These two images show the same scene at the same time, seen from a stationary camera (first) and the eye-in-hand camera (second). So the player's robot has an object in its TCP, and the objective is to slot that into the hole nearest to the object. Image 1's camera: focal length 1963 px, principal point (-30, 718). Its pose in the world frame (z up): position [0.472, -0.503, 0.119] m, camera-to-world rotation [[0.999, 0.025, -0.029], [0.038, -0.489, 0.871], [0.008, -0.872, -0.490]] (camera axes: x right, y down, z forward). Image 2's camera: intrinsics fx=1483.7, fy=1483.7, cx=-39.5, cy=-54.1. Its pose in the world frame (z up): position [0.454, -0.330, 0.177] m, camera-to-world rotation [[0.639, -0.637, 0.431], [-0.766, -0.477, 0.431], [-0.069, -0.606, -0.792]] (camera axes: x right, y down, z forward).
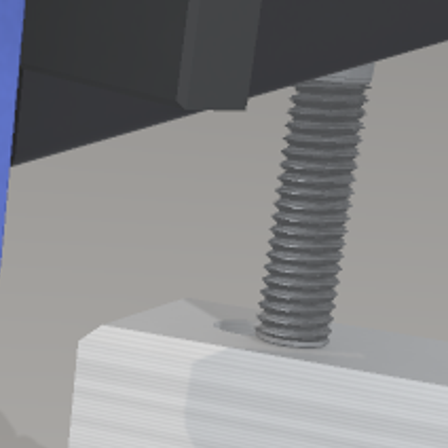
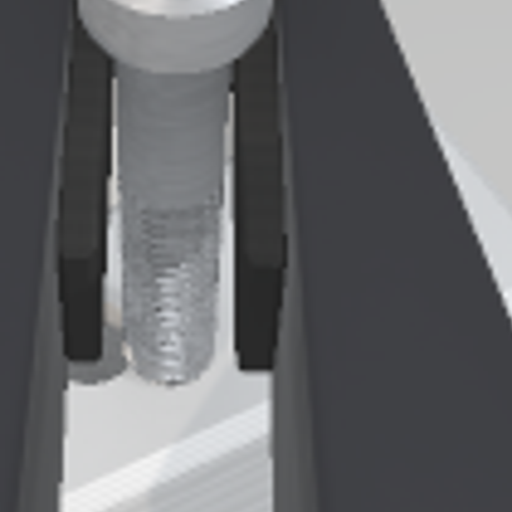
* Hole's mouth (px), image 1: (252, 328)
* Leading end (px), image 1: (291, 339)
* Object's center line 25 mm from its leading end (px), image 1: (330, 89)
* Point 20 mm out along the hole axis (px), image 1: (277, 134)
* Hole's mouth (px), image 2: (89, 340)
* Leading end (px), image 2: (168, 346)
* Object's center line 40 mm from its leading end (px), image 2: (173, 43)
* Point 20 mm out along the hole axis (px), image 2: (74, 209)
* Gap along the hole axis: 0.3 mm
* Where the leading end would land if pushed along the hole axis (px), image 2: (168, 348)
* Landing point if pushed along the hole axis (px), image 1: (291, 342)
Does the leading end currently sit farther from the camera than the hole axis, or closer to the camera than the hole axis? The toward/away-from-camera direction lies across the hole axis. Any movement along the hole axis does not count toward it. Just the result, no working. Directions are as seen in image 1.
Closer
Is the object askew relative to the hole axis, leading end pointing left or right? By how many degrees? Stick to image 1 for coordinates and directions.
Left, 1.0°
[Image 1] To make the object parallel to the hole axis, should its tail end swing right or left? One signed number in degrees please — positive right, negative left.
-1.0
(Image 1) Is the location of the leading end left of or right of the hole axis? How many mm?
Right, 4.2 mm
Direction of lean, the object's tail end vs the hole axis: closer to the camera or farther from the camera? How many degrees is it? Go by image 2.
Closer, 0.3°
